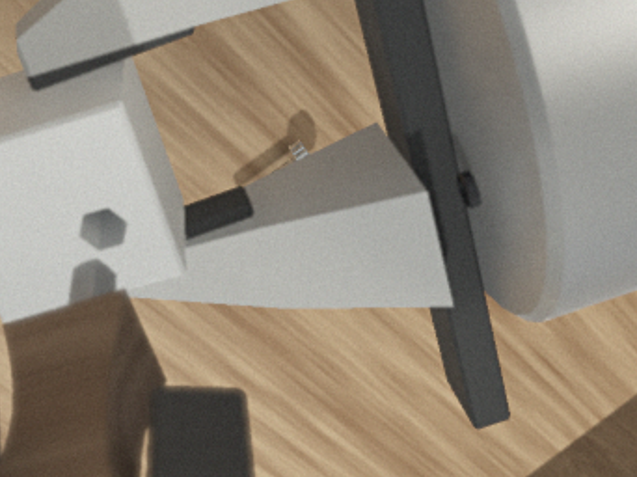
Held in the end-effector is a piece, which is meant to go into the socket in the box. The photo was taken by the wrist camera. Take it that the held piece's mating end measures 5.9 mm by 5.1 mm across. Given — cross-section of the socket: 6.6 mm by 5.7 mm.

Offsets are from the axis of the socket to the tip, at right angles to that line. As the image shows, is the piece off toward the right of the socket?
No
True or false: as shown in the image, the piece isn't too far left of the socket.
False
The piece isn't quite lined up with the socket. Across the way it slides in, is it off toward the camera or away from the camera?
toward
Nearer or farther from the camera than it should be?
nearer
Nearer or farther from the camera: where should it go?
farther
